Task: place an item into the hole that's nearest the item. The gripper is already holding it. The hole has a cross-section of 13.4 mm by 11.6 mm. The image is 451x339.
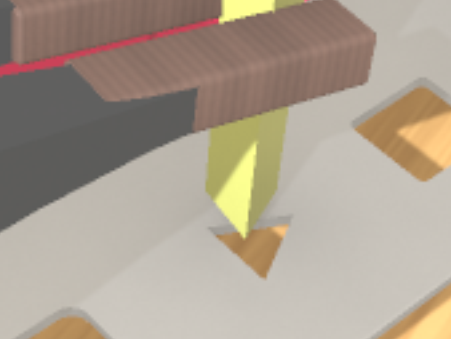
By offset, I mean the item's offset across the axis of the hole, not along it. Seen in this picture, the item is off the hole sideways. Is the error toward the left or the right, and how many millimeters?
Toward the left, 1.8 mm
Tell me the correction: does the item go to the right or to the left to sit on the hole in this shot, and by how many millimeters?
To the right, 1.8 millimeters
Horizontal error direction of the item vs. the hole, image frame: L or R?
L
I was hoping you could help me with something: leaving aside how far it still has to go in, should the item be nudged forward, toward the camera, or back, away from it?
forward
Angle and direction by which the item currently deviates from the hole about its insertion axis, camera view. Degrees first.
7° clockwise
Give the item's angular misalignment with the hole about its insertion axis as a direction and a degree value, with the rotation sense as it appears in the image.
clockwise 7 deg
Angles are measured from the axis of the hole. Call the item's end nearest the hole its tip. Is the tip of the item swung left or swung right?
It's swung left.
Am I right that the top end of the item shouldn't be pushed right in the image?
Yes
